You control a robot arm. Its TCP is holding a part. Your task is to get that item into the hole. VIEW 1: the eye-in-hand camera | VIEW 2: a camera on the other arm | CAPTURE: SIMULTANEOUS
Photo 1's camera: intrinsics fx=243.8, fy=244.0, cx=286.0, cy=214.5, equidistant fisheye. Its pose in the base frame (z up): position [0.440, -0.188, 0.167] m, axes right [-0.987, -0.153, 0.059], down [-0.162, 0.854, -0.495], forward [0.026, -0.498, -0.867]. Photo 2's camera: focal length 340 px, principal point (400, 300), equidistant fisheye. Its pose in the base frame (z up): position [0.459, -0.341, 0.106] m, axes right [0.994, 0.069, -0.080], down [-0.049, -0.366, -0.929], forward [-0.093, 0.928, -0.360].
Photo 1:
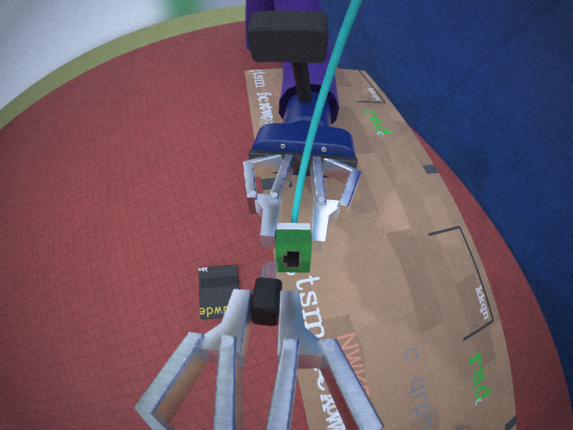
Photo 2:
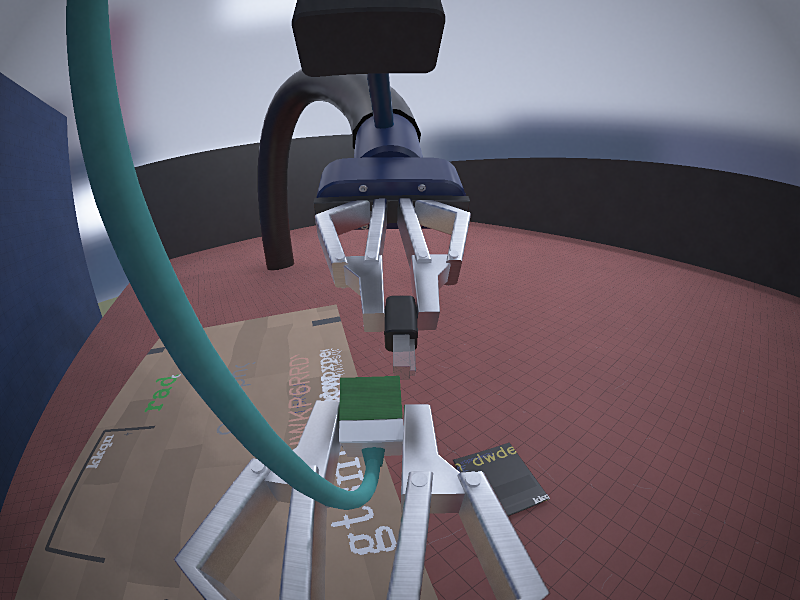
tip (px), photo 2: (401, 373)
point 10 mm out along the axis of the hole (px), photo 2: (370, 366)

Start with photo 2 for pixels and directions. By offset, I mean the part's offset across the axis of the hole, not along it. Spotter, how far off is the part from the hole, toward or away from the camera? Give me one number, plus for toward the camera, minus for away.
-1.4 mm

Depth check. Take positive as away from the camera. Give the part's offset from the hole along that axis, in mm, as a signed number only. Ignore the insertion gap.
+1.4
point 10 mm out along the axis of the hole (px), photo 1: (293, 270)
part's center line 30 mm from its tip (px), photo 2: (400, 314)
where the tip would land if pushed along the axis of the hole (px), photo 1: (273, 260)
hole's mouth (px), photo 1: (293, 259)
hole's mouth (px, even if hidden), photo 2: (371, 389)
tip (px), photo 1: (272, 268)
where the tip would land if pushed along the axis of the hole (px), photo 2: (402, 389)

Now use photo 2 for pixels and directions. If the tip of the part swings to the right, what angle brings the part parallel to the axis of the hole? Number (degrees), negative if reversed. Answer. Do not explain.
2.8

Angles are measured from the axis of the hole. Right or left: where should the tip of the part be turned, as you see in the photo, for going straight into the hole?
right

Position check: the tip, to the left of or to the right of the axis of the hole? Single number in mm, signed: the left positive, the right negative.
-12.0

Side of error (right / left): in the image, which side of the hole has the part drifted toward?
Right
